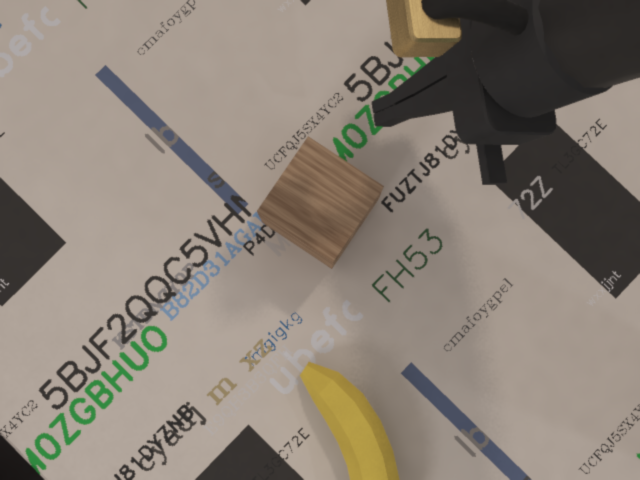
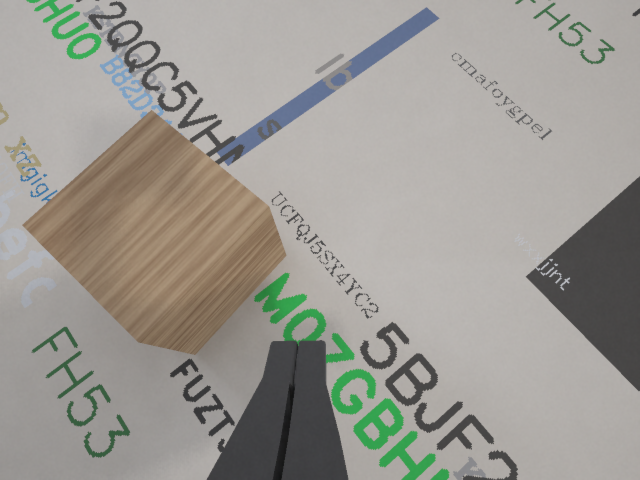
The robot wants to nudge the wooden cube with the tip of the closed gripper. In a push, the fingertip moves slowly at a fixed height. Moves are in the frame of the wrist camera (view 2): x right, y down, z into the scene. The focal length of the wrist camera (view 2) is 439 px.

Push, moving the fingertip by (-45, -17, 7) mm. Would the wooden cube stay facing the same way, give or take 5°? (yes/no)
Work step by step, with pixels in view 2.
The push goes from (298, 360) to (157, 300).
In view 2, it goes mostly left.
The center of mass is at (175, 242). Projected to the push's height, it's at (154, 223).
The push's line passes below the center of mass.
Pushing left, below the center of mass, turns it clockwise.
Answer: no

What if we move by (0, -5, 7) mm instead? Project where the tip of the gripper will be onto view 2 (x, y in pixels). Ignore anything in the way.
(299, 337)

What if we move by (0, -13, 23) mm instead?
(302, 305)

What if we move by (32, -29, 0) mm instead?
(406, 264)
